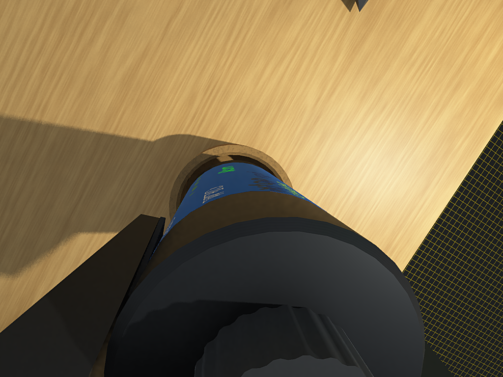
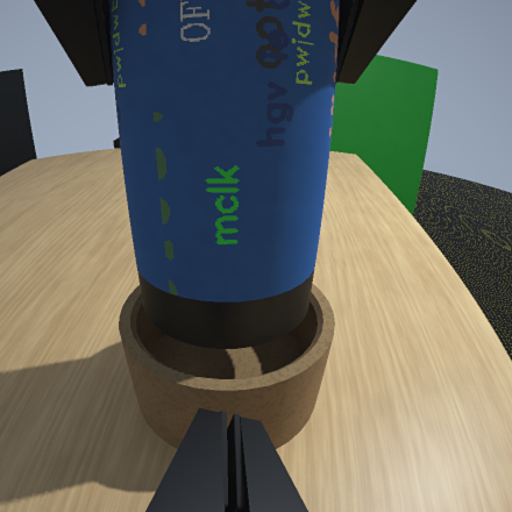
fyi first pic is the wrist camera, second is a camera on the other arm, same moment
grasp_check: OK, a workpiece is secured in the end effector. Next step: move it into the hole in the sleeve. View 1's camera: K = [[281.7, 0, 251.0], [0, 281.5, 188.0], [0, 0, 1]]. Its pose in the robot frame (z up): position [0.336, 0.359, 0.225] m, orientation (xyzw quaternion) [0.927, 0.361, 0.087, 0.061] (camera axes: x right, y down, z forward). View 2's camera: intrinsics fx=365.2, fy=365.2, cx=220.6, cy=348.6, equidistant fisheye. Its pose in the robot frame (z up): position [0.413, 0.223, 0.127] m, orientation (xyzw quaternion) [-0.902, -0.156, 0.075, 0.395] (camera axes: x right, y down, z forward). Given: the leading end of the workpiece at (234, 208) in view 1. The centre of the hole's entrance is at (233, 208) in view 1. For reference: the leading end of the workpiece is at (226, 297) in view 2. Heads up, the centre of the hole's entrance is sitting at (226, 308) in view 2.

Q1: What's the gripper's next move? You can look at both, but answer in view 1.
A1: It's lined up and straight, so push it straight in.
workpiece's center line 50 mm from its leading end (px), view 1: (241, 234)
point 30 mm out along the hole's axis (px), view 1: (236, 221)
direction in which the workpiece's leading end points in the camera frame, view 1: [-0.12, -0.18, 0.98]
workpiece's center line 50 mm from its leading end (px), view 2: (225, 169)
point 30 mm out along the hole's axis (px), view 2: (226, 238)
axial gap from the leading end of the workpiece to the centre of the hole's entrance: 4.3 mm
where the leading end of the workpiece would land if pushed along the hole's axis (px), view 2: (226, 306)
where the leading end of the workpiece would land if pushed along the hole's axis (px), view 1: (234, 206)
